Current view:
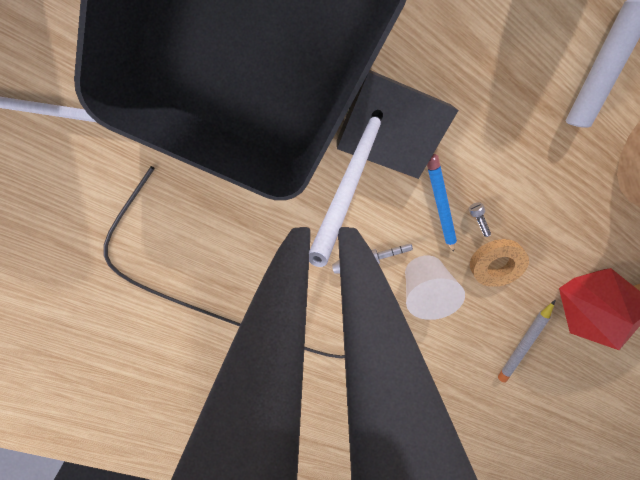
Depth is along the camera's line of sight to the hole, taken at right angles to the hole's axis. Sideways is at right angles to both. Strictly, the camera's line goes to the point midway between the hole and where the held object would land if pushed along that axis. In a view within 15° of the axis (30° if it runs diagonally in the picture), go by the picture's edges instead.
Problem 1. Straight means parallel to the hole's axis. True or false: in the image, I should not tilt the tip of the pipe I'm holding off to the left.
False

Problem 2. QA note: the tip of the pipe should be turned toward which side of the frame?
Left

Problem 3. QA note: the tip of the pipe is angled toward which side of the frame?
Right

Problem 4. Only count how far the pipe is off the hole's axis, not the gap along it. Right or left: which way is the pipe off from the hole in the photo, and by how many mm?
Left, 3.2 mm
